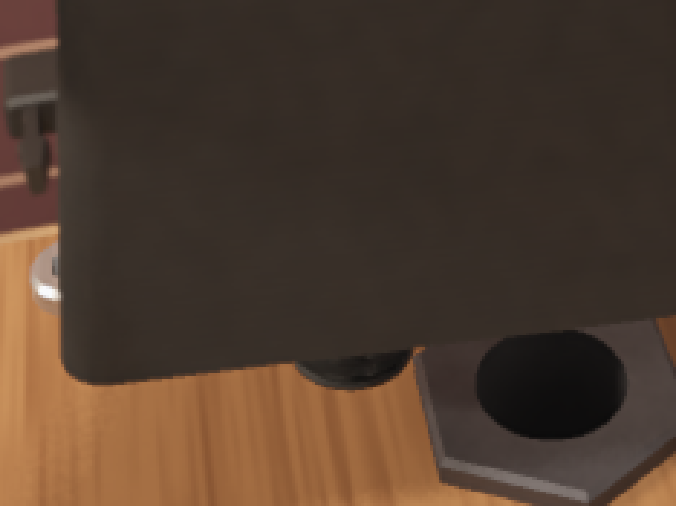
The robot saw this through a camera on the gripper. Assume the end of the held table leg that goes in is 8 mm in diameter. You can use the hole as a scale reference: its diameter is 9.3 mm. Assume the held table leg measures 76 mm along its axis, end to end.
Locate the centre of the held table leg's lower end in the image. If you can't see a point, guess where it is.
[351, 346]

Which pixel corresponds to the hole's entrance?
[550, 381]

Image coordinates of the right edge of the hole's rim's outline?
[627, 376]

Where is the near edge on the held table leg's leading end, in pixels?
[351, 393]

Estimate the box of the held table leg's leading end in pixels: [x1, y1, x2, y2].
[287, 302, 414, 393]

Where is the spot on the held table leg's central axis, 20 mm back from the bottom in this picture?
[347, 70]

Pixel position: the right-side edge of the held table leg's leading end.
[414, 345]

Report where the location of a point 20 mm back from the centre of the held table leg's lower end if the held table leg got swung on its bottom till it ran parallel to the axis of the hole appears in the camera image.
[324, 74]

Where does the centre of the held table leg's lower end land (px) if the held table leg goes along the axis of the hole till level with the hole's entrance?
[355, 391]

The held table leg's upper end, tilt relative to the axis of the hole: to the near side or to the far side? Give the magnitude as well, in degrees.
Far side, 1 degree

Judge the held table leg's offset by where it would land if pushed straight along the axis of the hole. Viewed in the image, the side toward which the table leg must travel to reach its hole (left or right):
Right

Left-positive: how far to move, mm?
-11.9 mm

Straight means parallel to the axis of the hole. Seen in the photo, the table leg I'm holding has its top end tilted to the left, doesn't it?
No

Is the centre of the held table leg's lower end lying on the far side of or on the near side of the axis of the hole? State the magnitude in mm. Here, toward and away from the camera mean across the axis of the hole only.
Far side, 0.4 mm
